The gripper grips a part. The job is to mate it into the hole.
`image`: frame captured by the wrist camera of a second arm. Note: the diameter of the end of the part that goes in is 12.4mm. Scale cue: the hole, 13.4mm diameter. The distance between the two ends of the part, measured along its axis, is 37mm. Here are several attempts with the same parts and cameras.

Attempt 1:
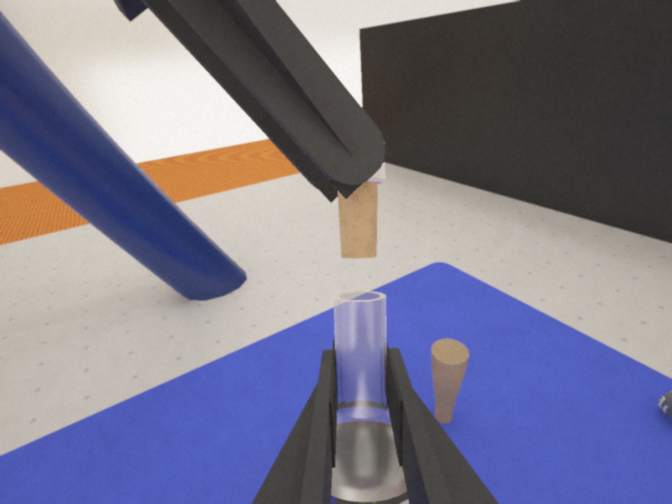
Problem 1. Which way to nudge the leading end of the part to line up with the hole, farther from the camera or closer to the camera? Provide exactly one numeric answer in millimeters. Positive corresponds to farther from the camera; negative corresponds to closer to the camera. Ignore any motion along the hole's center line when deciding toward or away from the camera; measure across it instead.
0
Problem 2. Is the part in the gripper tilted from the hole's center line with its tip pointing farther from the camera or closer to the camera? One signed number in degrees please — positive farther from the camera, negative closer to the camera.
0.0
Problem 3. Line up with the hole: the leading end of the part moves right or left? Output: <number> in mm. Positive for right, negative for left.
0
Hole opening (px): [359, 296]
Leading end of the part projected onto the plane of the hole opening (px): [359, 296]

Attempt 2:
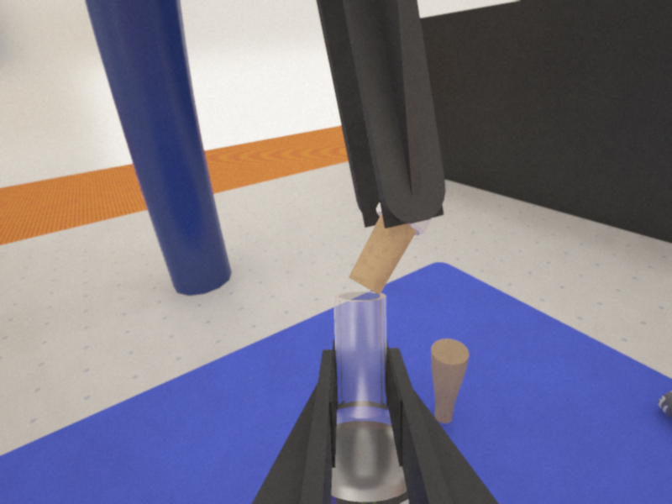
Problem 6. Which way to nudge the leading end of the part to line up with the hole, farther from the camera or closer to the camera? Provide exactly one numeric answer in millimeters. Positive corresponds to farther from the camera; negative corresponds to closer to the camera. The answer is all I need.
+1
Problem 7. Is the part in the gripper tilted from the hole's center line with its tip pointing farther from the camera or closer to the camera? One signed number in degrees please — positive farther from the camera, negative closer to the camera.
-10.7
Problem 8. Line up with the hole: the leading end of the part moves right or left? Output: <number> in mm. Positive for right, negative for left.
-1
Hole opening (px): [359, 296]
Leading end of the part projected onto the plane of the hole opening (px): [364, 296]

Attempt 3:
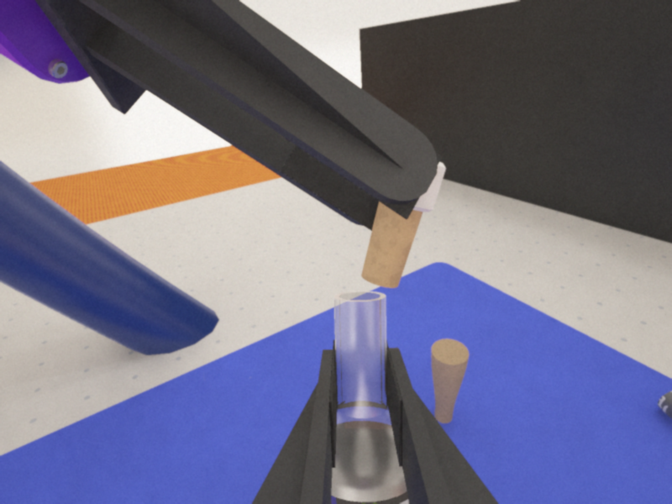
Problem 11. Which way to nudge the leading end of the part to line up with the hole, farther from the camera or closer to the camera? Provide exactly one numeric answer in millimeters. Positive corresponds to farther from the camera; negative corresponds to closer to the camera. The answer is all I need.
+8
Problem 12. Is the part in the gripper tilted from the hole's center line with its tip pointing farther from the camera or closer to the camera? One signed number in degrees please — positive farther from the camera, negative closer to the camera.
+8.1
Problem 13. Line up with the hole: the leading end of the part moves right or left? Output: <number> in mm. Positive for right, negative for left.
-6
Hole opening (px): [359, 296]
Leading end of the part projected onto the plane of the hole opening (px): [380, 301]

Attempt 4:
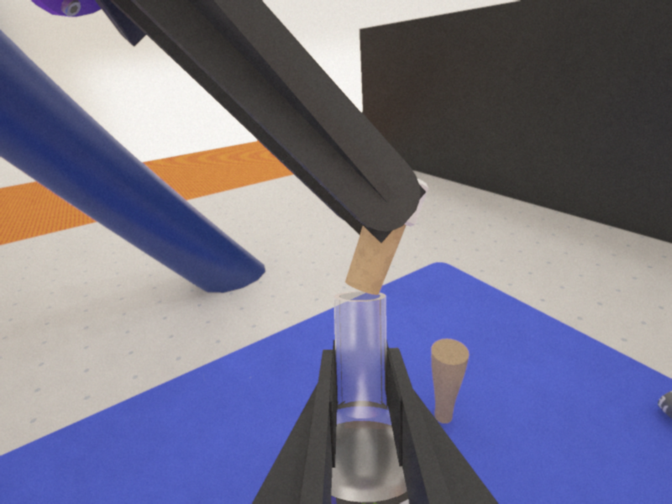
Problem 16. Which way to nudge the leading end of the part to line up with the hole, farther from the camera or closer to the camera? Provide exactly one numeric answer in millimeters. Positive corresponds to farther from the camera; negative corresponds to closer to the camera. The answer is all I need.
+2
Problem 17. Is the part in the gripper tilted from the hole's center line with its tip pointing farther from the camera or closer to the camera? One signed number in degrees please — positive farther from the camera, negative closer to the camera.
+1.4
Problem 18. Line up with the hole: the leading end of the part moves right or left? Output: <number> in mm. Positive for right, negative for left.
-1
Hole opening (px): [359, 296]
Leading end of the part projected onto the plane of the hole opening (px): [362, 297]

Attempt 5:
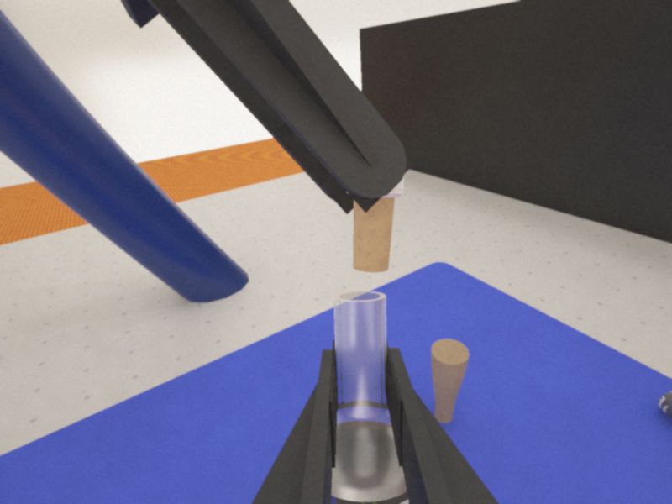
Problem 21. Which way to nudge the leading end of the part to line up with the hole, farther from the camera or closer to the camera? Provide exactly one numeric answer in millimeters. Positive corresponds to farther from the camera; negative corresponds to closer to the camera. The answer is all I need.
-1
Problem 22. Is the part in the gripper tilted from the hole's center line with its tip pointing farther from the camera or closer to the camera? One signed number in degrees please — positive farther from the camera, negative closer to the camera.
+7.2
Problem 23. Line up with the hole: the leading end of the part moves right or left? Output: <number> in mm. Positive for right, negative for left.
-4
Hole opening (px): [359, 296]
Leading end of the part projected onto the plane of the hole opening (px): [371, 295]

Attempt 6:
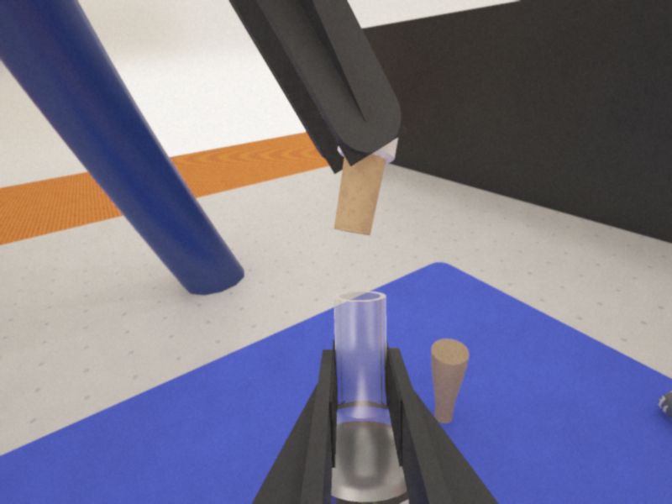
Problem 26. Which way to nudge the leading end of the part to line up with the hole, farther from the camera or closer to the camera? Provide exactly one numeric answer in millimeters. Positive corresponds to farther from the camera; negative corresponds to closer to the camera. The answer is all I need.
+4
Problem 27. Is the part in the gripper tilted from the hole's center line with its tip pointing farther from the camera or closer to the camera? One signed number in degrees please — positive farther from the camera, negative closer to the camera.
-2.7
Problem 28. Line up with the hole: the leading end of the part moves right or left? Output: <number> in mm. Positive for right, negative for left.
+2
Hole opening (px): [359, 296]
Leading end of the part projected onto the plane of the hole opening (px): [353, 298]

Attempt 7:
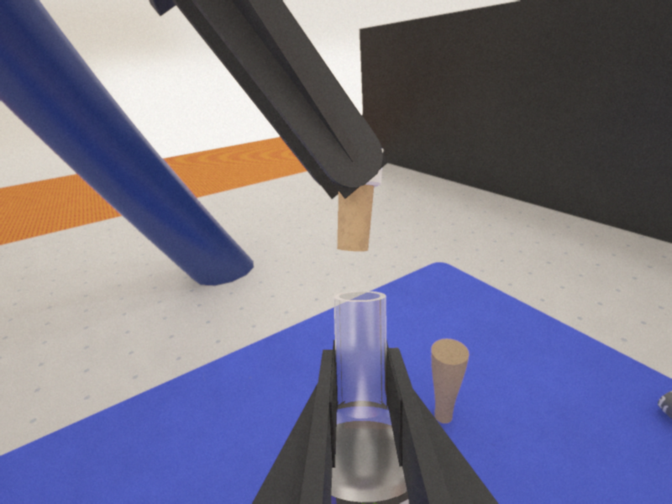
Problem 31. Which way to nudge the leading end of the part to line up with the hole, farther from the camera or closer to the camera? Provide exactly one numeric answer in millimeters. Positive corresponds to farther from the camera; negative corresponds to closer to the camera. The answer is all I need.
-16
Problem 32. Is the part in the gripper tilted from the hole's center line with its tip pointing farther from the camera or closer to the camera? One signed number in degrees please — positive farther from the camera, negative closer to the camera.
+2.1
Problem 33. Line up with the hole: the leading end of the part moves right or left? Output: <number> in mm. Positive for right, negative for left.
+2
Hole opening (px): [359, 296]
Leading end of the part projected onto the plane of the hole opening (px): [353, 287]

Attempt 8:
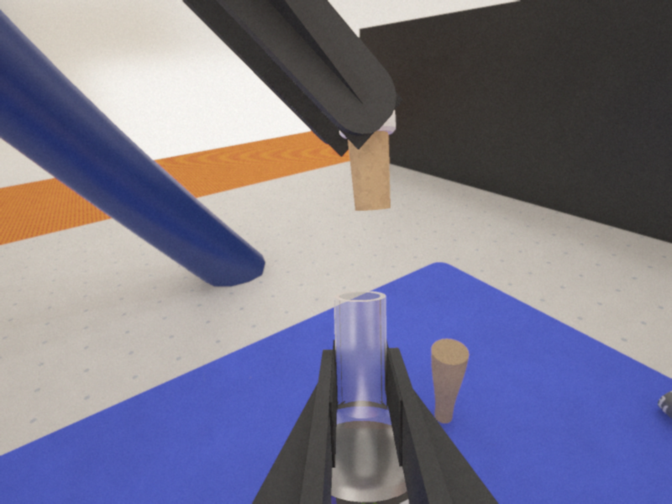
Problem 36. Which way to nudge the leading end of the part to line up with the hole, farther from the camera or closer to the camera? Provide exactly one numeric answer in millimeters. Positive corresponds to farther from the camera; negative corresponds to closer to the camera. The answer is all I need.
-2
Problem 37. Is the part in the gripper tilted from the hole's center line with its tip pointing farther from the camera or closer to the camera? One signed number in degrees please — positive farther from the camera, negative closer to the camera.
+4.8
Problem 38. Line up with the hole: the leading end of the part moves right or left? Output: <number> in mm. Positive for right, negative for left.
-5
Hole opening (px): [359, 296]
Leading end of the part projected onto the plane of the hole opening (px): [374, 294]
